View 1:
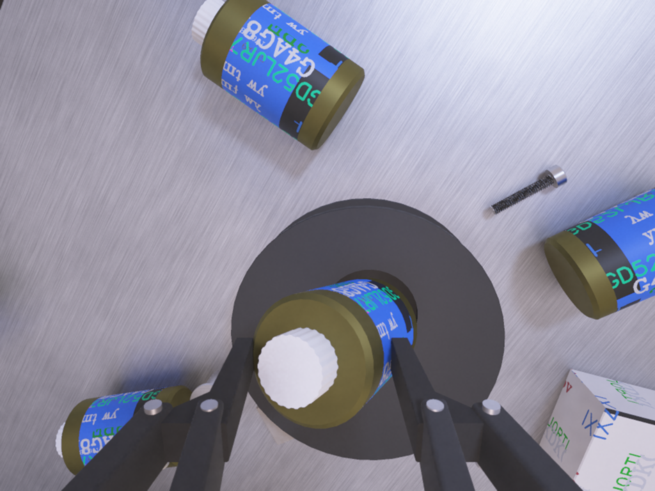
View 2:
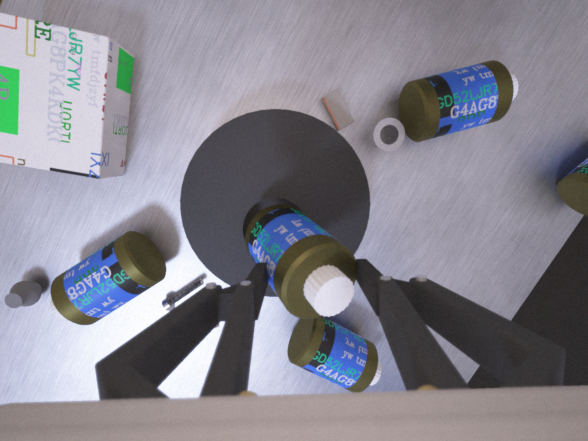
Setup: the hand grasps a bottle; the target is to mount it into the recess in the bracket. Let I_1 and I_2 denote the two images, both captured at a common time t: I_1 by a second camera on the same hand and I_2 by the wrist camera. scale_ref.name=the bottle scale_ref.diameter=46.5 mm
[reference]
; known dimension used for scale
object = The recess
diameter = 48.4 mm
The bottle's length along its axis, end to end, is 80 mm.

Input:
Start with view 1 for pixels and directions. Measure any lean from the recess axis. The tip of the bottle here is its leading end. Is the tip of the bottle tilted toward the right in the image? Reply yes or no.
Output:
yes
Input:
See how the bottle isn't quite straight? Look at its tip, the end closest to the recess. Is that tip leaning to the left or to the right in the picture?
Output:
Right
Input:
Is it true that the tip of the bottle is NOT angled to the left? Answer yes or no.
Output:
yes
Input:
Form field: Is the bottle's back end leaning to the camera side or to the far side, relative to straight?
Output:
The back end leans 12° to the camera side.
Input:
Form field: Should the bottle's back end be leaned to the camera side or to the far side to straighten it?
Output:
The back end should be leaned 12° to the far side.
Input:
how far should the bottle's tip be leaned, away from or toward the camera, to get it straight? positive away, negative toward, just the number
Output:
-12°
